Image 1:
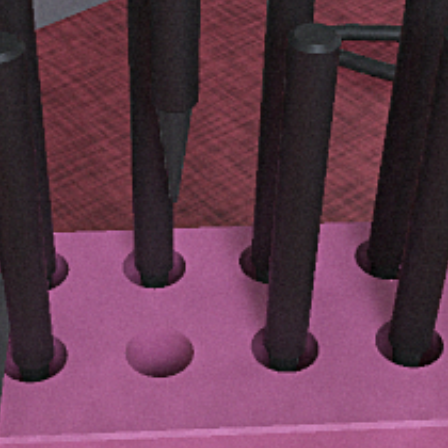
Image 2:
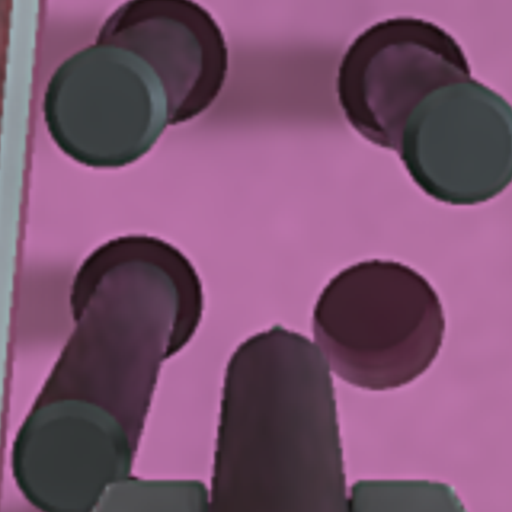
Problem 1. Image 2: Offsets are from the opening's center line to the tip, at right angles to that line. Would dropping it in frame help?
Yes
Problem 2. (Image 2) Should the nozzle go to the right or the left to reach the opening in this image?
The right
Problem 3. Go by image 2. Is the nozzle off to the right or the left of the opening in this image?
The left
